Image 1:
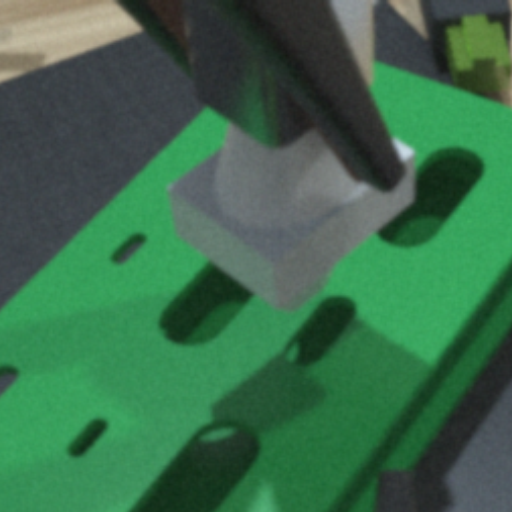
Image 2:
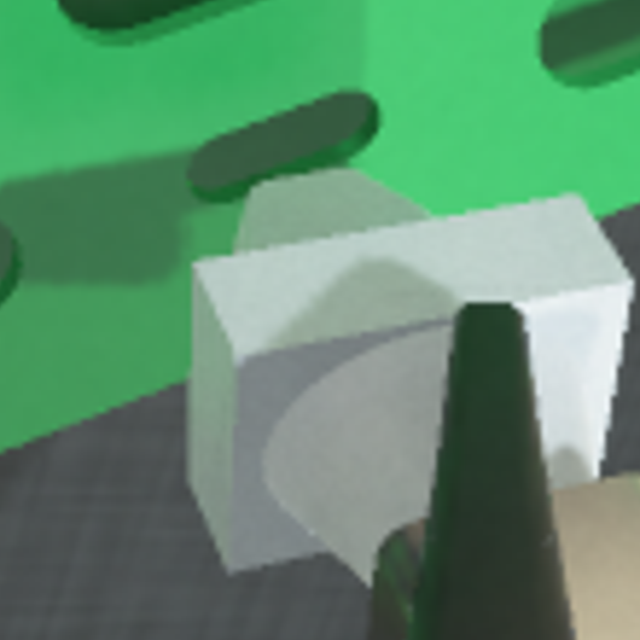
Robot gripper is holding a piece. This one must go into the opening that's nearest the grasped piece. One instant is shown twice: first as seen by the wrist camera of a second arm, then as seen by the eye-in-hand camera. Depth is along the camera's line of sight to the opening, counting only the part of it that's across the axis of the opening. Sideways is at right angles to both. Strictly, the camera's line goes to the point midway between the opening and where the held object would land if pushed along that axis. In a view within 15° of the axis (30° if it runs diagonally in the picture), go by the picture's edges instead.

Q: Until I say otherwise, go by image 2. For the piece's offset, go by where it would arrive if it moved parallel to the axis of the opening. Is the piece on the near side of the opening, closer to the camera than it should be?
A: Yes
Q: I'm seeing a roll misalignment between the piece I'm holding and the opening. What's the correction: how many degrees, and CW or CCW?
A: 12° CCW
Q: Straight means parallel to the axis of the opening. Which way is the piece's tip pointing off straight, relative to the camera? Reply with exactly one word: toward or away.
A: toward
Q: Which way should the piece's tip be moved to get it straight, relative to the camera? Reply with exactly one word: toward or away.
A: away
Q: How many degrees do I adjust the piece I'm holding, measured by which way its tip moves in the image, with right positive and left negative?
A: -4°
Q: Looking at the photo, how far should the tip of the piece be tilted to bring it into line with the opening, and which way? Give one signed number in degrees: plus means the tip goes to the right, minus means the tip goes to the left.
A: -4°
